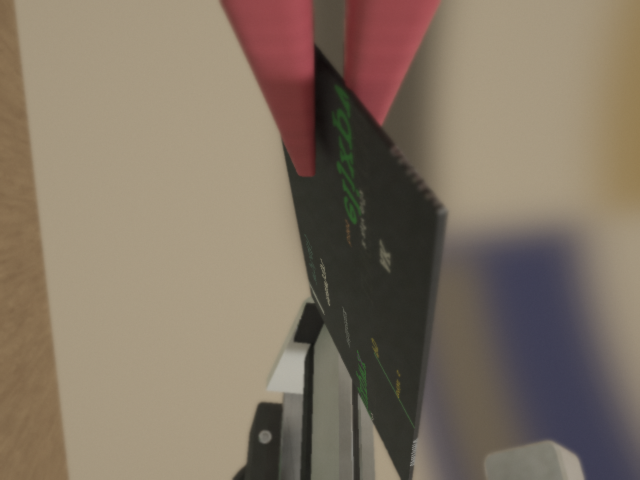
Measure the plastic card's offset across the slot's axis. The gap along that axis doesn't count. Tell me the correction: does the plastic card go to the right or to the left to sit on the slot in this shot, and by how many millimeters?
To the right, 1 millimeter

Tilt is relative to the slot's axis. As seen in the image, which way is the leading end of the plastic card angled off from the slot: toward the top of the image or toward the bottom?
bottom

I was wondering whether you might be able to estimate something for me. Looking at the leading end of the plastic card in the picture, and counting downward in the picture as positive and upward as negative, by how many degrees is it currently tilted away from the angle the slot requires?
+3°

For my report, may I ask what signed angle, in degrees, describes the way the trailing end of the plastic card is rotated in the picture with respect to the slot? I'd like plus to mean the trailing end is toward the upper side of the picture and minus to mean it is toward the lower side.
+3°

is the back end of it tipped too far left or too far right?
left

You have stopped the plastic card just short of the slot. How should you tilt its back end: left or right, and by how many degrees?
Right, 16°

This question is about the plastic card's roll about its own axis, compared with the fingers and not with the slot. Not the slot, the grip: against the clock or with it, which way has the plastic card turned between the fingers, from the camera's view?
against

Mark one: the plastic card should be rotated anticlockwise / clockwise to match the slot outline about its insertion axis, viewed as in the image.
clockwise

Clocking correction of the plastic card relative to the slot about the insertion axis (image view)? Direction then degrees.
CW 23 deg

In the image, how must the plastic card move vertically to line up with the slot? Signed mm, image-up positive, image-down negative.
-3 mm

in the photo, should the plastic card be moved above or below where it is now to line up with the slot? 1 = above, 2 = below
2
